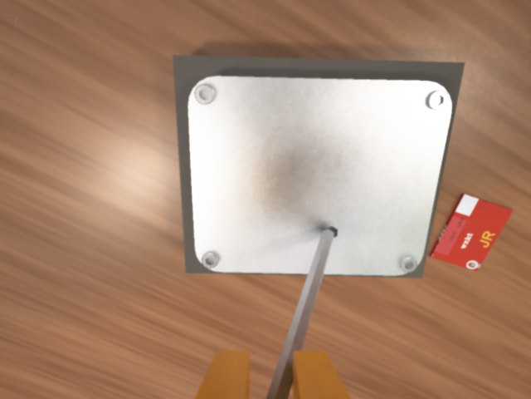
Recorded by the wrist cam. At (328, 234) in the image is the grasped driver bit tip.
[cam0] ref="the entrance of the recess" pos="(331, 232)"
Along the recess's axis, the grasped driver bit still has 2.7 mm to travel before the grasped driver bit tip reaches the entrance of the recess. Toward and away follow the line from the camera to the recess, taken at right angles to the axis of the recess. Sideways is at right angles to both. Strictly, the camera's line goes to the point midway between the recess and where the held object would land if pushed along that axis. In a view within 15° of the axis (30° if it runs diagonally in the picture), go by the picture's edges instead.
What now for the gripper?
Swing the grasped driver bit's back end 23 degrees right and 3 degrees to the near side, pivoting on its tip. Shift the grasped driver bit 1 mm right and 1 mm to the far side. Then guide it straight in.
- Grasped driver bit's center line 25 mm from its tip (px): (313, 283)
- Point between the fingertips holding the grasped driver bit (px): (271, 367)
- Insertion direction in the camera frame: [0.00, -0.32, 0.95]
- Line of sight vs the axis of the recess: 27 degrees
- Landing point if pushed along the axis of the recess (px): (327, 230)
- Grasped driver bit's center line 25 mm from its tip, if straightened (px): (344, 270)
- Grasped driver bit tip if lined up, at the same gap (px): (332, 235)
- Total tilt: 23 degrees
